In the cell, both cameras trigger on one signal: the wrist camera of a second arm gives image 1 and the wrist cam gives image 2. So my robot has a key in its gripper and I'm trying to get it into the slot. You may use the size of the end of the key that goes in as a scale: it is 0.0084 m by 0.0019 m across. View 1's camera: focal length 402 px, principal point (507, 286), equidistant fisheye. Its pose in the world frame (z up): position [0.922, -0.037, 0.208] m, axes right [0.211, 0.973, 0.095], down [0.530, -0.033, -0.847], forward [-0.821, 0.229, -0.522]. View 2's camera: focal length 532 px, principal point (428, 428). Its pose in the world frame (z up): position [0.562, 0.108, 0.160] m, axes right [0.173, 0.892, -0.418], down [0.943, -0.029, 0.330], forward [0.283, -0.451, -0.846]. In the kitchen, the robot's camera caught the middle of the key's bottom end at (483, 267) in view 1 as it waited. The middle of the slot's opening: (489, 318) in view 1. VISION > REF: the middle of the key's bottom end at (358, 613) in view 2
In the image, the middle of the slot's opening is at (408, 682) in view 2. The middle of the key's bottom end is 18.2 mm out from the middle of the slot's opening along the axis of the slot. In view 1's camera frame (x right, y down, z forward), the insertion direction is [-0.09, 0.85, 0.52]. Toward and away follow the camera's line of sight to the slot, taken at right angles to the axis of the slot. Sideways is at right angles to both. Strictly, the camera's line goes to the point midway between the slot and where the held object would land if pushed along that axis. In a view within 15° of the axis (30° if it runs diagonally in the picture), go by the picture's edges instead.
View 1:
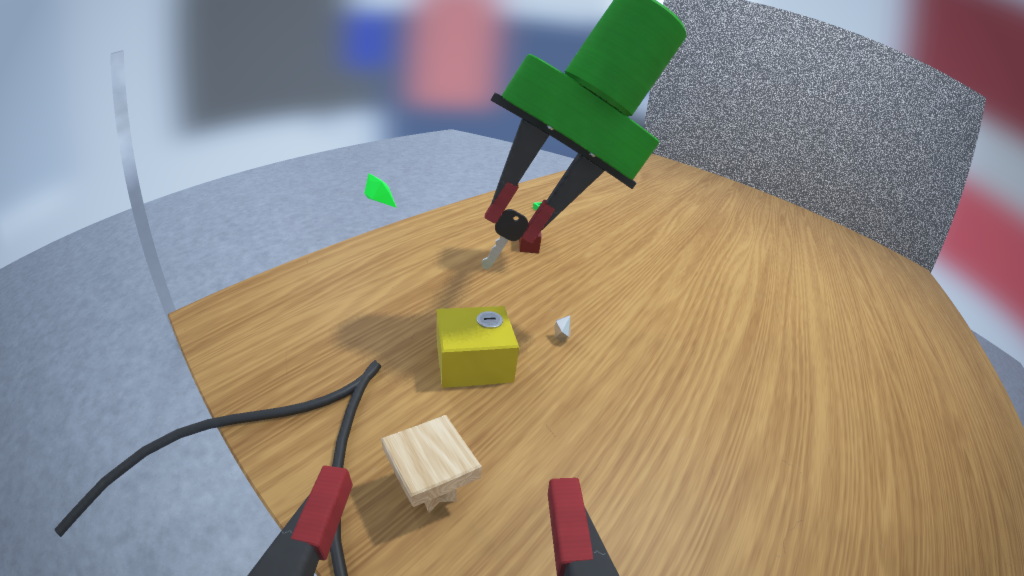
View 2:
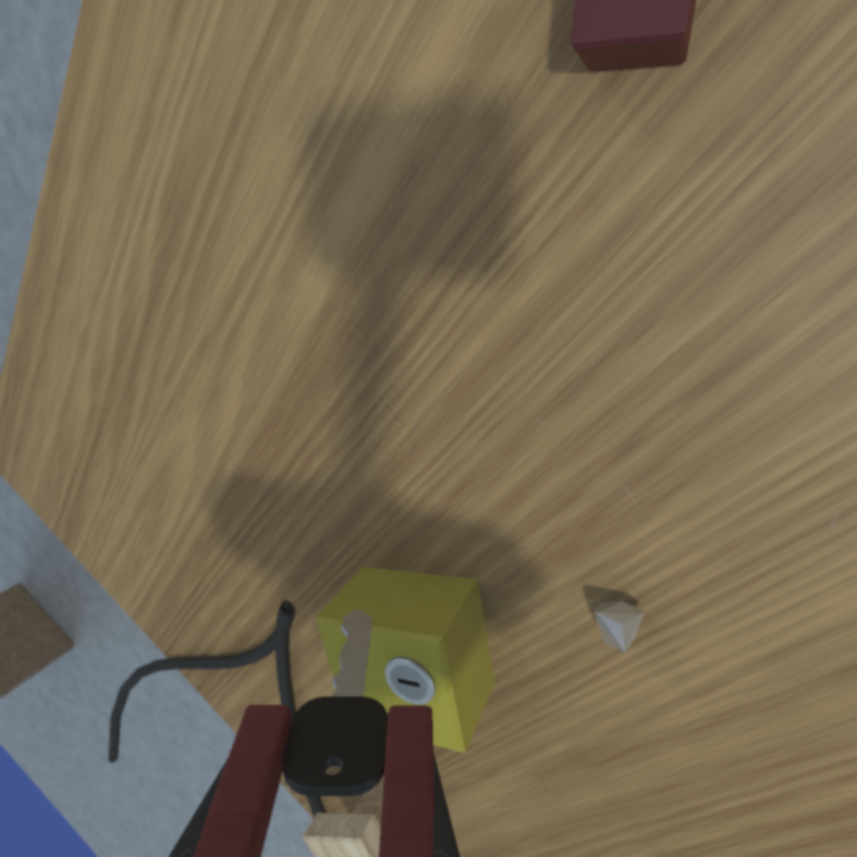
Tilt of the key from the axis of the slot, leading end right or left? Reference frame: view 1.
Left

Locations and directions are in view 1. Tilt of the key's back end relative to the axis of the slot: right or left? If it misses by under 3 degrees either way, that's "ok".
Right

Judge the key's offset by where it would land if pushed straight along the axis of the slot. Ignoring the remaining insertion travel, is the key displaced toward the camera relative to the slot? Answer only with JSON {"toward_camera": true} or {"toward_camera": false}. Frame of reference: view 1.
{"toward_camera": false}

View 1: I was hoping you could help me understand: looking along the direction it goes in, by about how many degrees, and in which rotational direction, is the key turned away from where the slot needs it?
12.1° clockwise

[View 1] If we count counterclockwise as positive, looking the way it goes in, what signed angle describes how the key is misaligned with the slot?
-12.1°

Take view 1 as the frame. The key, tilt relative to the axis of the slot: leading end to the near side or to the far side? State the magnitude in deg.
1.3 degrees to the near side

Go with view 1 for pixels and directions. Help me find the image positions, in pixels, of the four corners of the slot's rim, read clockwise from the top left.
(483, 318), (495, 317), (496, 319), (484, 319)

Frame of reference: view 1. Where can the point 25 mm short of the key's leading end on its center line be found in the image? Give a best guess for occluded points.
(500, 242)

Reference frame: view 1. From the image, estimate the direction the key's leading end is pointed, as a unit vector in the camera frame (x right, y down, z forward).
[-0.51, 0.74, 0.43]

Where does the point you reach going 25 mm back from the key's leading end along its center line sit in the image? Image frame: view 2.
(347, 681)

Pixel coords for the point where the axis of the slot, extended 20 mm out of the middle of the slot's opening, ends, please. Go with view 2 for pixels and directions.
(379, 729)

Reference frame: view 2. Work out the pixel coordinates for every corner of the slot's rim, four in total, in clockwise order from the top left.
(397, 677), (419, 682), (420, 687), (398, 682)

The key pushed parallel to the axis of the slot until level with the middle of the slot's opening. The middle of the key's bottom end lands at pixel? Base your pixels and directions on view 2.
(388, 578)

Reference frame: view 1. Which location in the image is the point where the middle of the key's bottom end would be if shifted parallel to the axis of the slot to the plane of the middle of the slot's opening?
(482, 287)

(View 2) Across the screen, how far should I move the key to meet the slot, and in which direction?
25.2 mm to the right
